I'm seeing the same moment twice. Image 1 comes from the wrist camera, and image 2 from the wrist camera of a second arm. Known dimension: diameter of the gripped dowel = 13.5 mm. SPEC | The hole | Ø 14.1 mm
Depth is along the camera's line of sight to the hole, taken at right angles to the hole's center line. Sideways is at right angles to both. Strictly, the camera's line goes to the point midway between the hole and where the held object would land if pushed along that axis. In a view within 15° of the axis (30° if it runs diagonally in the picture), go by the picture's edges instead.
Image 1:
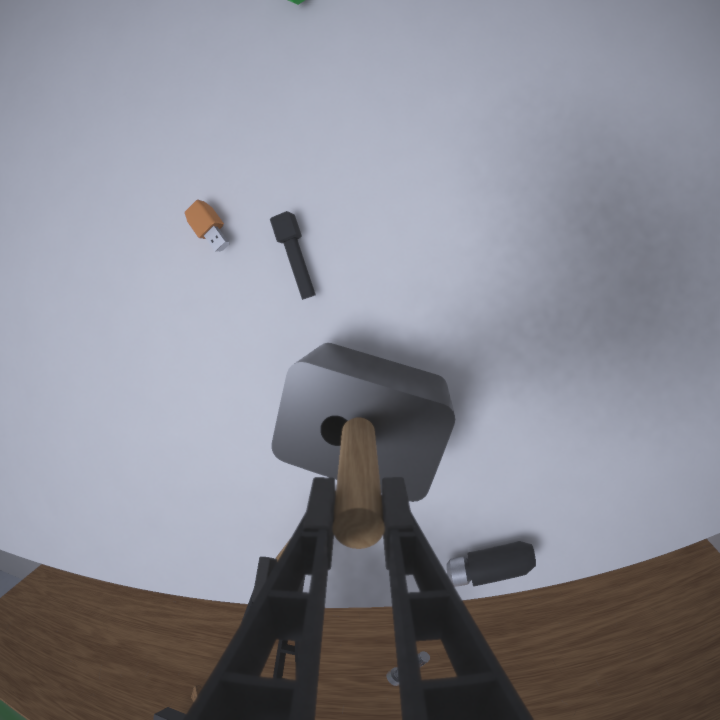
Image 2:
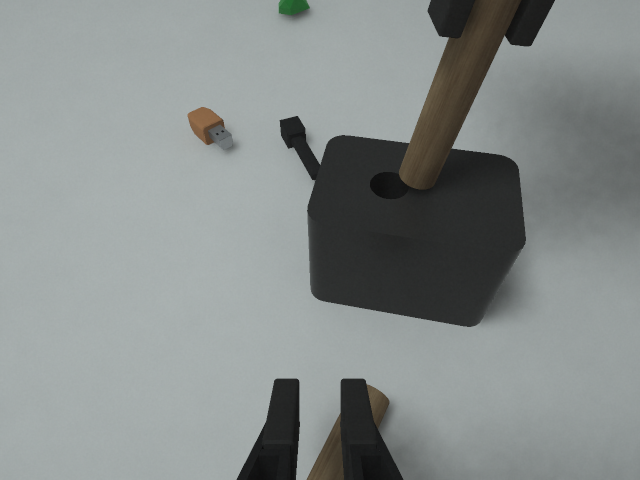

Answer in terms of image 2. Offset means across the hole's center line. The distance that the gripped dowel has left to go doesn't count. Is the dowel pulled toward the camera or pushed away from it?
pushed
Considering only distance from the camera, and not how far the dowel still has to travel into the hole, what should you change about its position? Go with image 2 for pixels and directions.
Move it closer to the camera
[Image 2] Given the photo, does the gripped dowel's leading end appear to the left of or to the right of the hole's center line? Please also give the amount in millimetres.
Right, 9.1 mm
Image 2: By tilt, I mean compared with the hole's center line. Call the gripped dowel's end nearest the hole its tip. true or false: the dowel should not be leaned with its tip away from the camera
false
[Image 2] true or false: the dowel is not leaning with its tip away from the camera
true
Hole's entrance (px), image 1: (336, 430)
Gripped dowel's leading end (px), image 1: (358, 432)
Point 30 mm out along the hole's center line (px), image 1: (319, 461)
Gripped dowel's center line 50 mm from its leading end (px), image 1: (358, 495)
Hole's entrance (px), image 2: (389, 185)
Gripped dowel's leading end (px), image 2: (417, 176)
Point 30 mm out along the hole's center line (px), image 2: (400, 114)
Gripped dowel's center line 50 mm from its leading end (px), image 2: (474, 40)
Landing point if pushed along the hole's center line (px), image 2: (416, 182)
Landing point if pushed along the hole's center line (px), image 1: (359, 430)
